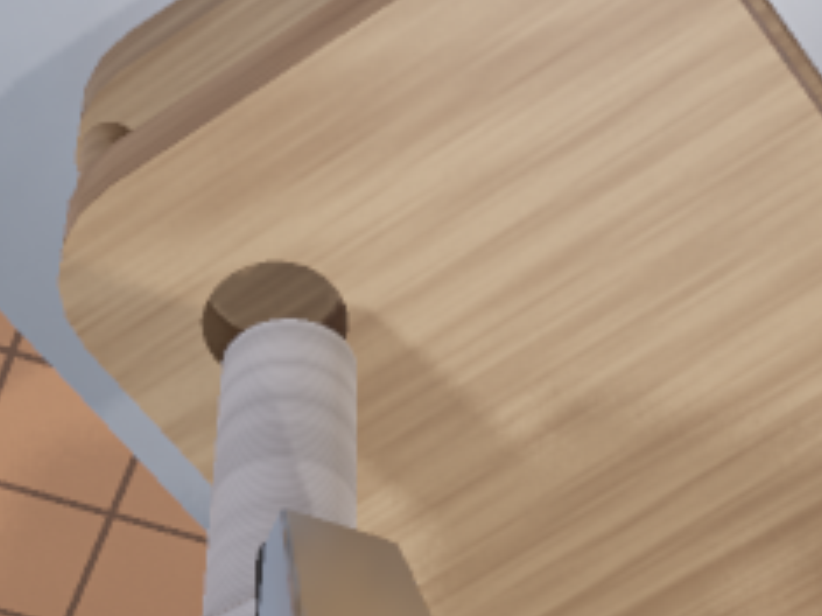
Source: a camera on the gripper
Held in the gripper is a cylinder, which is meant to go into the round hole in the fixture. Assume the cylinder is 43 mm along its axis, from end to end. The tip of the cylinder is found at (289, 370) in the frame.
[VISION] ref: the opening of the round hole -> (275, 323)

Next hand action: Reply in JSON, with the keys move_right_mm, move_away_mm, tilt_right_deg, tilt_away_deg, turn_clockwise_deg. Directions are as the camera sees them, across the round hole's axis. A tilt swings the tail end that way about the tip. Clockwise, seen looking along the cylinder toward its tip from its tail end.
{"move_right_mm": -1.1, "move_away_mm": -0.5, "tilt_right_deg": 3, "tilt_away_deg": -8, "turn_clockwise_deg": 0}
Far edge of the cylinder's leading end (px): (291, 420)
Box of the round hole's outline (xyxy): [201, 261, 348, 384]
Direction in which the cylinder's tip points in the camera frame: [0.00, -0.51, 0.86]
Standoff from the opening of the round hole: 6 mm
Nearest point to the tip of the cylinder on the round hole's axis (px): (276, 366)
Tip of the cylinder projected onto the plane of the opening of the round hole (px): (288, 328)
